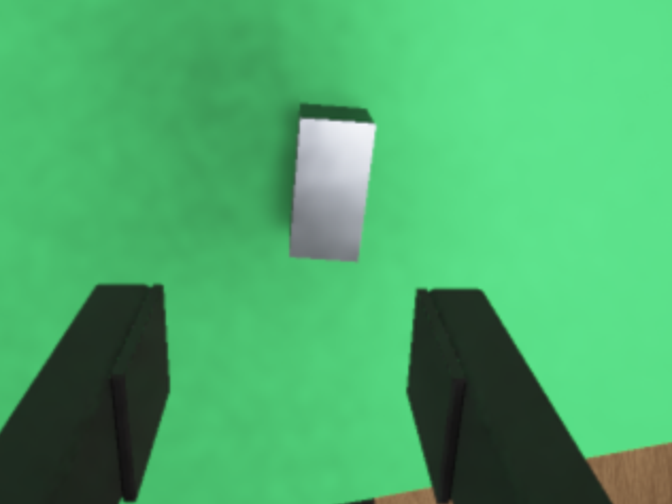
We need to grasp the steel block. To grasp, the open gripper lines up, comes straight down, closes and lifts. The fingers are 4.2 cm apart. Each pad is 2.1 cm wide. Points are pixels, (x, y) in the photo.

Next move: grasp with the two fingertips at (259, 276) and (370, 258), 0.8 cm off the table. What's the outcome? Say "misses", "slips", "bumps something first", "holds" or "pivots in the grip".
slips
